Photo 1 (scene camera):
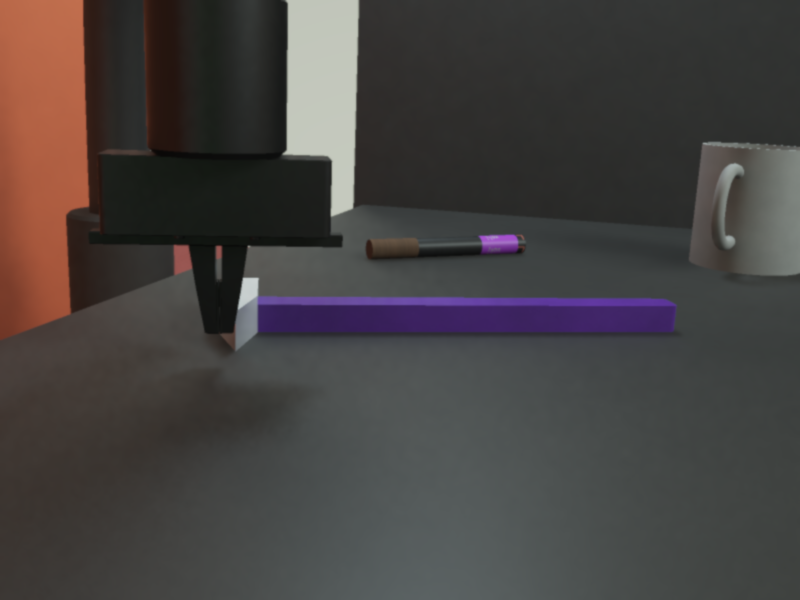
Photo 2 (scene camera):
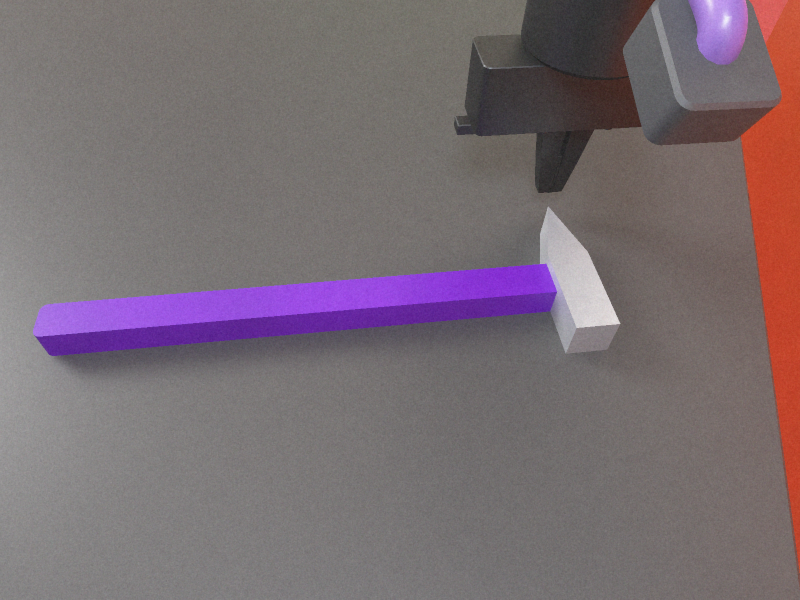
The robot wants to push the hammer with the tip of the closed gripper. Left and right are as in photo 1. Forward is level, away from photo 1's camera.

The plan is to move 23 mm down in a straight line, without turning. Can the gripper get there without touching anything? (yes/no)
no
